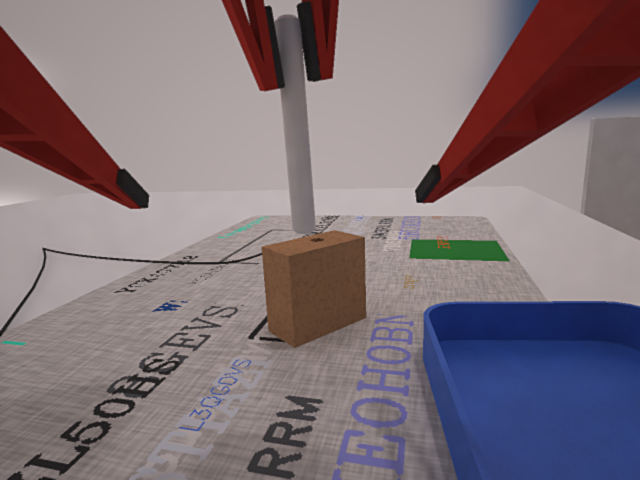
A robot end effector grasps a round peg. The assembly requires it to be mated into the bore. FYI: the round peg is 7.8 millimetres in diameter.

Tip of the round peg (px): [304, 232]
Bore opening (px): [317, 239]
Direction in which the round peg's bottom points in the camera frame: [0.07, 0.97, 0.21]
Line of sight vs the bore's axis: 76 degrees
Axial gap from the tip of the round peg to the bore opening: 26.2 mm
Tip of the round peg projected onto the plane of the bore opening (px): [308, 306]
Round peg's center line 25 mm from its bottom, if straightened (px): [300, 154]
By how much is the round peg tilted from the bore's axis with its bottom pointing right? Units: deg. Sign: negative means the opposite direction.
1
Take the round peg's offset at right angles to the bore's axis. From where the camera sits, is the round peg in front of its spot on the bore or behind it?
in front
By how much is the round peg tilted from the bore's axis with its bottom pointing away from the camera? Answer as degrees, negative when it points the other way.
-1
